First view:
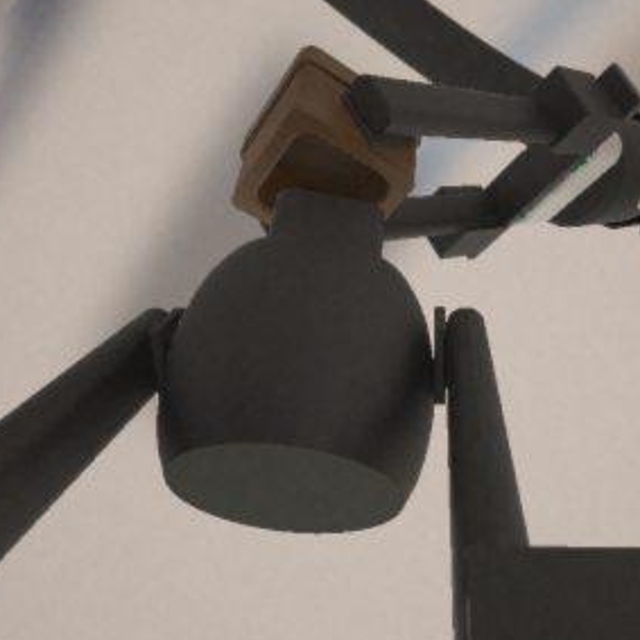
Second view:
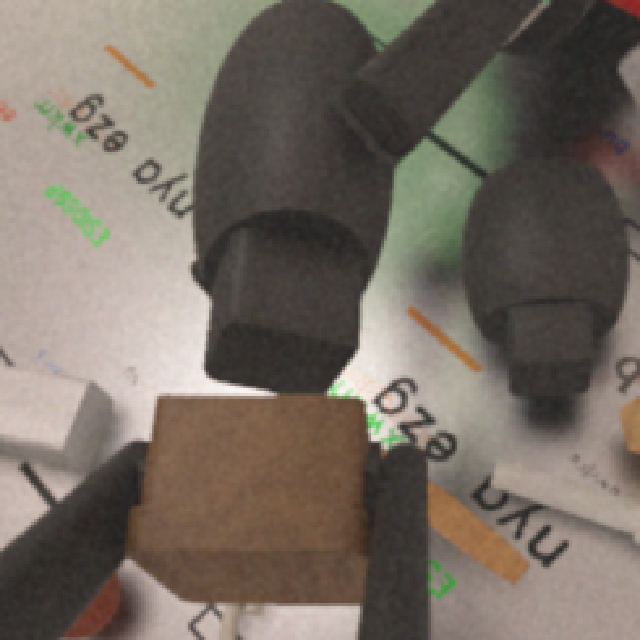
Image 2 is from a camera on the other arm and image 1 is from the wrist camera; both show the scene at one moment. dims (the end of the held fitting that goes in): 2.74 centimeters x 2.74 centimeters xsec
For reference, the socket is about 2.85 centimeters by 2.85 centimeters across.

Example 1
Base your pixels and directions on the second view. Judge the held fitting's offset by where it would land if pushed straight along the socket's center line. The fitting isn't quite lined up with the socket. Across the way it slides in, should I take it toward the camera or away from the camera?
away
